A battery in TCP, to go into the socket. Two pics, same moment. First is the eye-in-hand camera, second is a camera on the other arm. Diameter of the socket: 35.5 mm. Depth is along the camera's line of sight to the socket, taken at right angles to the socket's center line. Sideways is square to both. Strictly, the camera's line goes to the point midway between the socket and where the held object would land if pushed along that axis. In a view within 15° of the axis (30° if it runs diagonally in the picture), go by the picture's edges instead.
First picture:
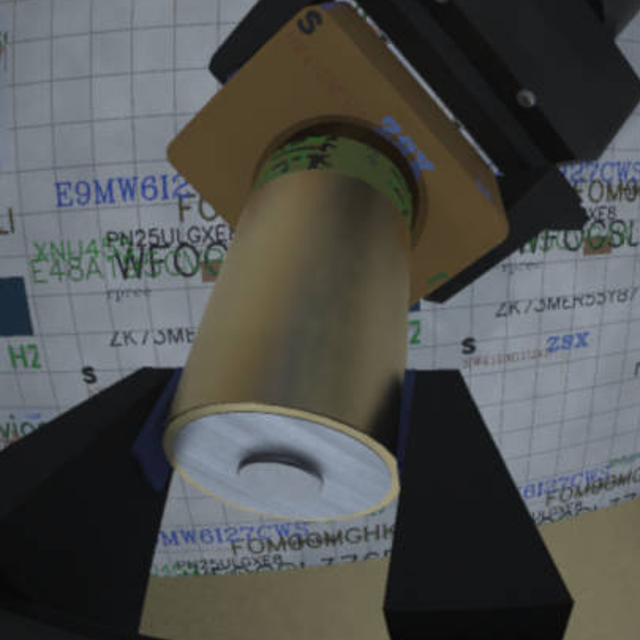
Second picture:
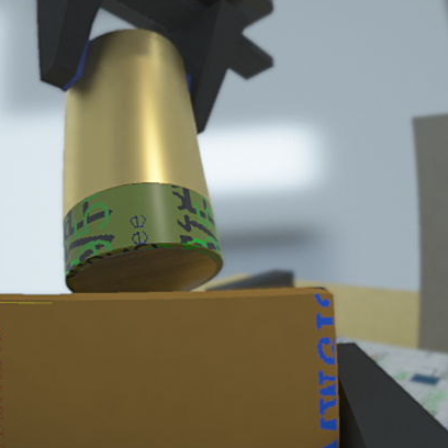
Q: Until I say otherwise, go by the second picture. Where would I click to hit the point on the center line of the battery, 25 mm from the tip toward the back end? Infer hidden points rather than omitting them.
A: [133, 177]

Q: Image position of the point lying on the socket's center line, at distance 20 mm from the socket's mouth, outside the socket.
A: [142, 215]

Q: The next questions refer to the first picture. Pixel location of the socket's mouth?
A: [337, 203]

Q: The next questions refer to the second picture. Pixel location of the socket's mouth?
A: [139, 308]

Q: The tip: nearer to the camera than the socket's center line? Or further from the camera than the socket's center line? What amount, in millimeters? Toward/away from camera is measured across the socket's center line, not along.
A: 2 mm nearer

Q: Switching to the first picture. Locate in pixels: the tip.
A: [332, 205]

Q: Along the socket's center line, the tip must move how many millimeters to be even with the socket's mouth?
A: 6 mm

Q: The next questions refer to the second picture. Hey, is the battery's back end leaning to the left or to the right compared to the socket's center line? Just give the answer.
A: Left

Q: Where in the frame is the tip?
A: [145, 279]

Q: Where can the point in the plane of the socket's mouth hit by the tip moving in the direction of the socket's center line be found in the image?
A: [144, 308]

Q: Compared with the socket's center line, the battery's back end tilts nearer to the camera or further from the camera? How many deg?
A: 11° further

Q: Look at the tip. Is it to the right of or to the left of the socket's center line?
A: Right

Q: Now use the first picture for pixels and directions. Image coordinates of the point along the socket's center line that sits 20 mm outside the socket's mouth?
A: [320, 243]

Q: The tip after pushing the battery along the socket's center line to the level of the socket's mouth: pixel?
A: [336, 195]

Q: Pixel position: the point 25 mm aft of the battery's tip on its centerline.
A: [314, 289]

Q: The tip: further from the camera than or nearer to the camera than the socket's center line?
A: Nearer

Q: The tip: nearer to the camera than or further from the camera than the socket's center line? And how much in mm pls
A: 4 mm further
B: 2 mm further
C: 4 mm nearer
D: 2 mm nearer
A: D

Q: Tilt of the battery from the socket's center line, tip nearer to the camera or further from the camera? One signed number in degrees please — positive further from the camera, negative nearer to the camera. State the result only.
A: -12

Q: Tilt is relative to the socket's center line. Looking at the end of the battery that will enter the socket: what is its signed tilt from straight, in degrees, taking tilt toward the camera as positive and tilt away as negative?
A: 12°

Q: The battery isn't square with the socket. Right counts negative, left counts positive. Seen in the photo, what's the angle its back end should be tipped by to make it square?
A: 7°

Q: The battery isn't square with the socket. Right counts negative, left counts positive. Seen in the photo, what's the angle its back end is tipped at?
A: -7°
